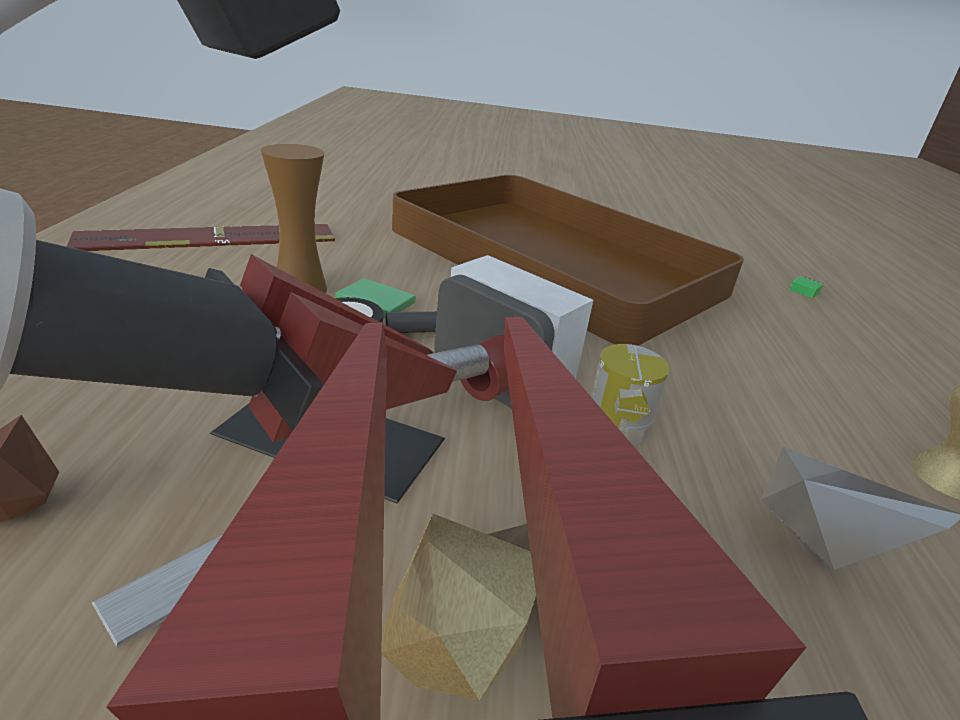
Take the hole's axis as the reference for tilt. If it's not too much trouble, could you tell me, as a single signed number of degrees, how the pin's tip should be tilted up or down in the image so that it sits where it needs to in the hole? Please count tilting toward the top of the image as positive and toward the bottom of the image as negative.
+10.6°
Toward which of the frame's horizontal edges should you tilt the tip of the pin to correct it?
Toward the top edge
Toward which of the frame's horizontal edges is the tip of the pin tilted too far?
Toward the bottom edge
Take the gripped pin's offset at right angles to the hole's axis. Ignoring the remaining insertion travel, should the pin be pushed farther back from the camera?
Yes.
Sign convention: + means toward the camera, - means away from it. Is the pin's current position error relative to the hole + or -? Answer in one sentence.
The error is +.
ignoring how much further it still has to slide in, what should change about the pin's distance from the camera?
make it farther
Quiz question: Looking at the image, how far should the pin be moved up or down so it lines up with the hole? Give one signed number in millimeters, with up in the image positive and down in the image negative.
-6.3 mm
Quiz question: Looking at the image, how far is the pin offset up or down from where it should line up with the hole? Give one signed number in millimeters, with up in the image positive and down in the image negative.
+6.3 mm
